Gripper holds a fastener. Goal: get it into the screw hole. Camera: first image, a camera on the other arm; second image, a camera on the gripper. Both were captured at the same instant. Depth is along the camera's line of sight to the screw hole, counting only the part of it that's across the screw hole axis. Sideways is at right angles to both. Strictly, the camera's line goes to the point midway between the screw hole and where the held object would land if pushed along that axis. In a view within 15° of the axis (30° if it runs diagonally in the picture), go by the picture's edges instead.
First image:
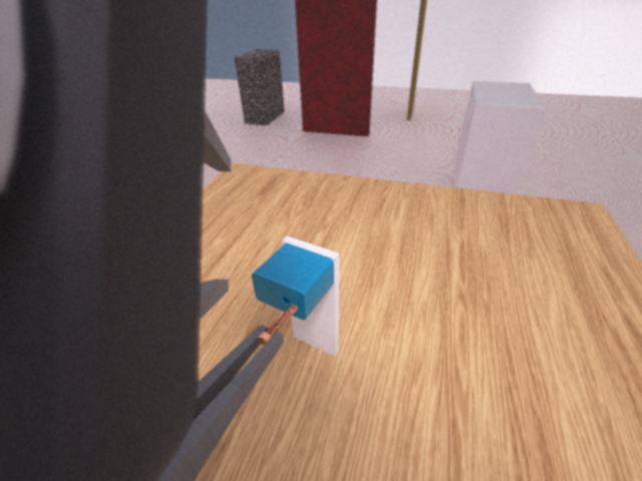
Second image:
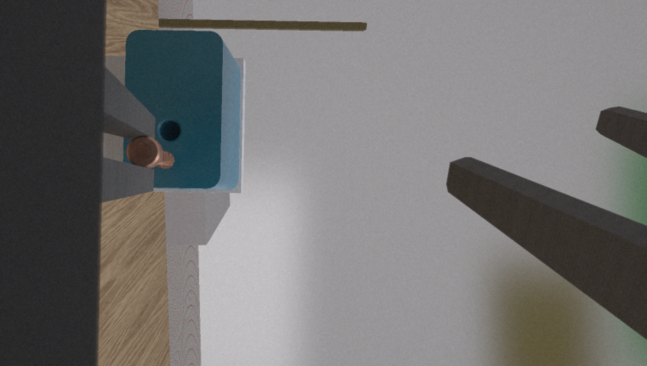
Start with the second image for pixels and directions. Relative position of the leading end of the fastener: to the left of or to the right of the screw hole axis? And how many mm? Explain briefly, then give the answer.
Tip at [166, 160], screw hole at [169, 130]
Gap along the axis ≈ 1.5 mm
Pushed straight in, it lands at [167, 160]
Its miss has a component of 2.0 px to the left
Scale that way ≈ 3.4 px/mm
Offset = 2.0 / 3.4 = 0.6 mm
=> Left, 0.6 mm
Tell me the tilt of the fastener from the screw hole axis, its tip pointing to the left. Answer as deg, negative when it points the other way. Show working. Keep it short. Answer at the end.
Tip at [166, 160]
30 mm back along its center line: [147, 153]
If it were straight, that would be at [136, 153]
The difference has a component of 11.0 px to the right
At about 4.08 px/mm, that's 11.0 / 4.08 = 2.7 mm
Its rear end leans asin(2.7 / 30) = 5° that way, so its tip points to the left
=> 5
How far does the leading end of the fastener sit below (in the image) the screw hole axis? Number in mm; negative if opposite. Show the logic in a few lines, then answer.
Tip at [166, 160], screw hole at [169, 130]
Gap along the axis ≈ 1.5 mm
Pushed straight in, it lands at [167, 160]
Its miss has a component of 30.1 px toward the bottom of the picture
Scale that way ≈ 3.39 px/mm
Offset = 30.1 / 3.39 = 8.9 mm
=> 8.9
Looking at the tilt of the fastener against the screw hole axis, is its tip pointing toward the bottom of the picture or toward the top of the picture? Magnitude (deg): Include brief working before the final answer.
Tip at [166, 160]
30 mm back along its center line: [147, 153]
If it were straight, that would be at [136, 153]
The difference has a component of 0.1 px toward the bottom of the picture
At about 4.07 px/mm, that's 0.1 / 4.07 = 0.0 mm
Its rear end leans asin(0.0 / 30) = 0° that way
=> 0 deg
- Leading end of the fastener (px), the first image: [294, 306]
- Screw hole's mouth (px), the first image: [285, 300]
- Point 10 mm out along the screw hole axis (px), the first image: [277, 309]
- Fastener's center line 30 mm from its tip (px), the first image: [268, 334]
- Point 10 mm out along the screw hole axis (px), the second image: [161, 126]
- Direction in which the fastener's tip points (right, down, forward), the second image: [-0.09, 0.02, 1.00]
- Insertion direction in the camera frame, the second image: [-0.01, 0.02, 1.00]
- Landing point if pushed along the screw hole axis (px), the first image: [295, 305]
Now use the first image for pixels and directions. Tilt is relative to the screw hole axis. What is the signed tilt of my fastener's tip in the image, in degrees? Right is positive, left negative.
3°
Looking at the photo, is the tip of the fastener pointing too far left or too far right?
It's pointing too far right.
